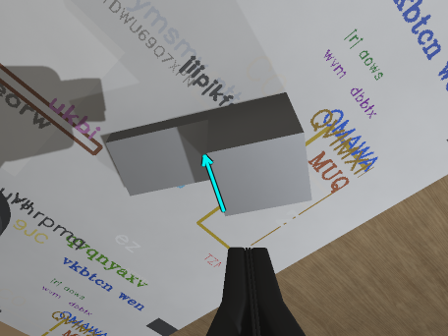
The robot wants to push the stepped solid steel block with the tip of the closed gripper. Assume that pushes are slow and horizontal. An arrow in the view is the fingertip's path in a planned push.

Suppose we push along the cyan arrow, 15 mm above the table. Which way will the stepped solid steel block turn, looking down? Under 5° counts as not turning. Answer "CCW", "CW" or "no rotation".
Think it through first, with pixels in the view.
The push goes from [223, 210] to [204, 156].
In the view, it goes mostly up.
The center of mass is at [231, 152]. Projected to the push's height, it's at [231, 144].
The push's line passes left of the center of mass.
Pushing up, left of the center of mass, turns it clockwise.
Answer: CW
